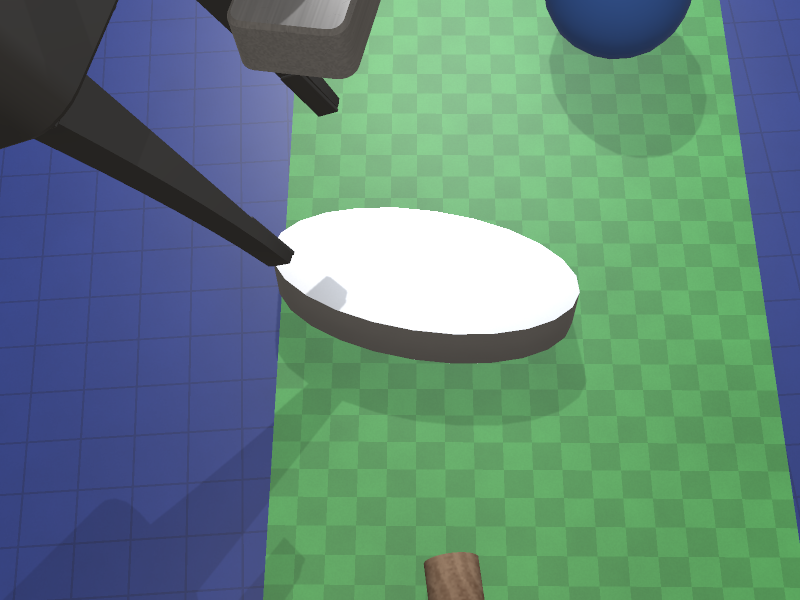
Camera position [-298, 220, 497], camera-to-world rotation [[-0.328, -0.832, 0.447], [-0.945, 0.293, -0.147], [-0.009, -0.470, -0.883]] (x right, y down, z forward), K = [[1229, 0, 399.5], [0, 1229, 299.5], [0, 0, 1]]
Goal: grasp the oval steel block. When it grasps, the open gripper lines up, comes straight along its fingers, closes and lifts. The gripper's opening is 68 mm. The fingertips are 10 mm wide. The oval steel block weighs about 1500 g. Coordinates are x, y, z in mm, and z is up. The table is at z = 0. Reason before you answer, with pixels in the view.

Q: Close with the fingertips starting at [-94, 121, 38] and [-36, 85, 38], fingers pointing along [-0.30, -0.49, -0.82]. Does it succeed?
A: Open fingertips: [475, 341] and [504, 205]
Their height above the table: 38 mm
Way in: clear.
Between the pads: nothing. They close 7 mm short of it.
Answer: No.
